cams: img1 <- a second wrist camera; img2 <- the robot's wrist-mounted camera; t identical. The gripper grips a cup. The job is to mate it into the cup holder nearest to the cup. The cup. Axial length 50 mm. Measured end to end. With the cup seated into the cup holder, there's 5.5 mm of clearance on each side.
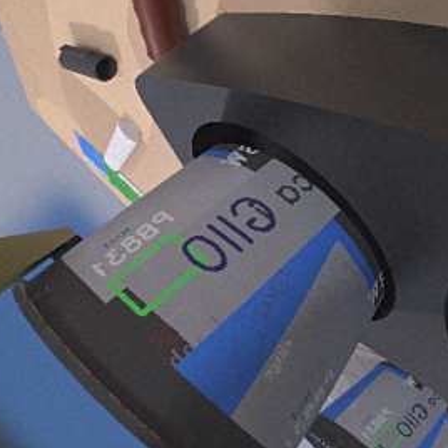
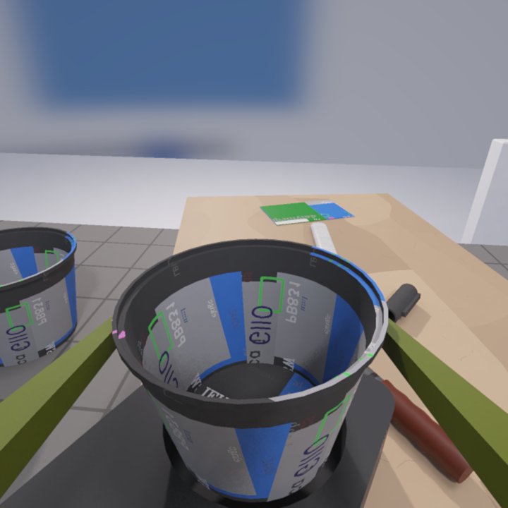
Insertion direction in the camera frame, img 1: [0.71, -0.70, 0.13]
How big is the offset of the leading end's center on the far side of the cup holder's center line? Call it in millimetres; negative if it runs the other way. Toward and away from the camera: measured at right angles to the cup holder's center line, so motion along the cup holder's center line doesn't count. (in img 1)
-4
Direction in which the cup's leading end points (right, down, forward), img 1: [0.68, -0.73, 0.12]
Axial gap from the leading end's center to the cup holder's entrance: 1 mm
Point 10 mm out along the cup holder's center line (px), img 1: (258, 258)
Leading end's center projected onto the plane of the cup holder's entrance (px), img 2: (255, 421)
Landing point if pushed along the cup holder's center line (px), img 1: (293, 227)
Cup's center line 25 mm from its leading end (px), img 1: (217, 312)
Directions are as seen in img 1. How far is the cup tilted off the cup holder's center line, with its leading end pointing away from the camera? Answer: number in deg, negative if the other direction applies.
-0.6
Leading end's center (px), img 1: (290, 230)
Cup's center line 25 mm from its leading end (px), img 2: (252, 363)
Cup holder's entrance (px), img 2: (254, 411)
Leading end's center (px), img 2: (255, 419)
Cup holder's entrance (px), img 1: (286, 228)
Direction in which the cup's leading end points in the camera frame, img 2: [0.03, 0.89, 0.46]
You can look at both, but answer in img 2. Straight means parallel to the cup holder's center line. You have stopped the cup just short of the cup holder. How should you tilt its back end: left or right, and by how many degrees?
Right, 2.3°
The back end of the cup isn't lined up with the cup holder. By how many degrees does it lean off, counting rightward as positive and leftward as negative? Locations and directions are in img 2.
-2.3°
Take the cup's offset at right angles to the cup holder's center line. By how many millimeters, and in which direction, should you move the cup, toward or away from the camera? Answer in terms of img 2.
4 mm away from the camera
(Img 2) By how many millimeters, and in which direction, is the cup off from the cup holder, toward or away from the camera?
4 mm toward the camera
